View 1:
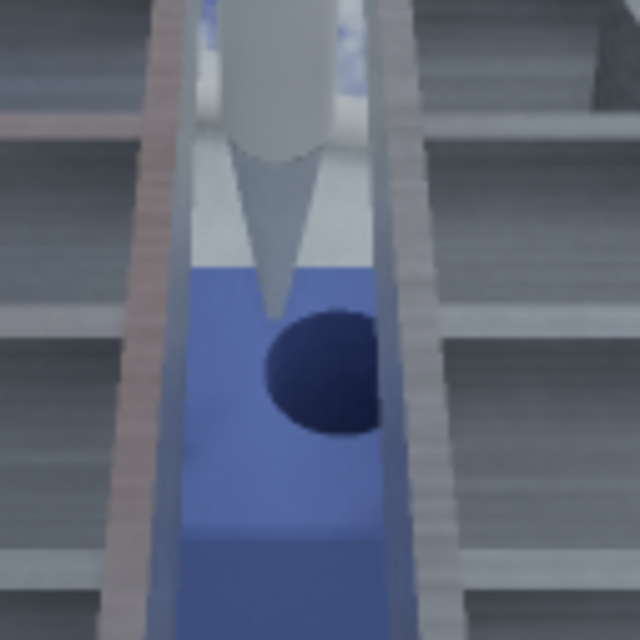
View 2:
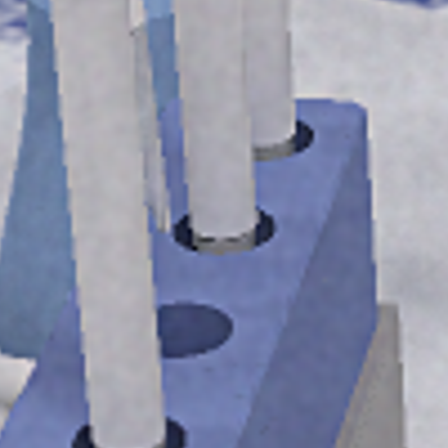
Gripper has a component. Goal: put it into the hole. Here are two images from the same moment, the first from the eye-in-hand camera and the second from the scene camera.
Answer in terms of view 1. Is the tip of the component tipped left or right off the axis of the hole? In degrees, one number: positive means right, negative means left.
-1

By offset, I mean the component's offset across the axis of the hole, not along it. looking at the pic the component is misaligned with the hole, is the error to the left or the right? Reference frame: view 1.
to the left

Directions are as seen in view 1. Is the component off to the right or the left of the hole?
It's off to the left.

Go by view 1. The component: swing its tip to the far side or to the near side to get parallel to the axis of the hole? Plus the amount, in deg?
Near side, 9°

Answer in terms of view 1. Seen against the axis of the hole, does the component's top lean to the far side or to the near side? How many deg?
Near side, 9°

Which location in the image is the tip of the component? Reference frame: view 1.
[274, 310]

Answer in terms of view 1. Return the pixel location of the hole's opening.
[339, 371]

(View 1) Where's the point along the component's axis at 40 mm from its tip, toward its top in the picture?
[277, 43]

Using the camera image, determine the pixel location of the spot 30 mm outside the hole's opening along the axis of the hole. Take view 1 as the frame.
[345, 150]

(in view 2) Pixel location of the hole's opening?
[179, 330]

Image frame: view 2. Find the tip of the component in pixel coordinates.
[165, 229]

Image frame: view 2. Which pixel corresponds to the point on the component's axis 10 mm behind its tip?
[147, 163]

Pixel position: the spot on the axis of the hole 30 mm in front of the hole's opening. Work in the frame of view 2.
[162, 129]

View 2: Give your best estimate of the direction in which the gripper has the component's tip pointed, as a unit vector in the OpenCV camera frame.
[0.26, 0.90, 0.36]

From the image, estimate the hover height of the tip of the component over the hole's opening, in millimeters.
12 mm

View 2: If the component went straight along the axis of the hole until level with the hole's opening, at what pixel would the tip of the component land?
[171, 305]

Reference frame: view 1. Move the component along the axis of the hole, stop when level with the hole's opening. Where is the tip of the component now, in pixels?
[274, 393]

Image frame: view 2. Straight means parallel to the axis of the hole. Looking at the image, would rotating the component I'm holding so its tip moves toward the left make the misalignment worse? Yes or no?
No

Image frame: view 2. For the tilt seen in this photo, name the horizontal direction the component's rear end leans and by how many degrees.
Left, 9°
